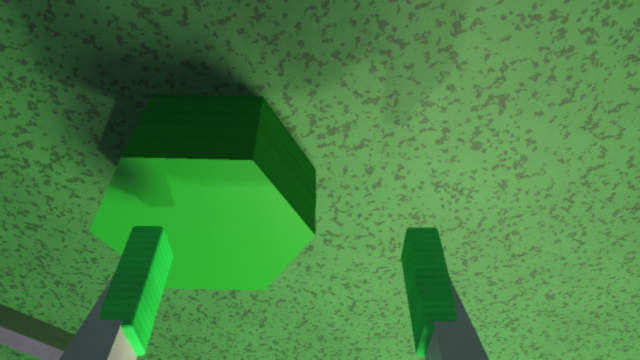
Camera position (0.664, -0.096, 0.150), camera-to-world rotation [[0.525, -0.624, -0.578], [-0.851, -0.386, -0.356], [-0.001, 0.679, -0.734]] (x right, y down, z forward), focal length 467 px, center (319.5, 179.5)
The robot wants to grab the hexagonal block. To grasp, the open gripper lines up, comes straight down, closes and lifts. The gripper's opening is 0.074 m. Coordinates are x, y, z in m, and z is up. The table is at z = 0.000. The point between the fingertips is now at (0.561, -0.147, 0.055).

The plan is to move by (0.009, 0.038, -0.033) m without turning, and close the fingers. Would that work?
No.
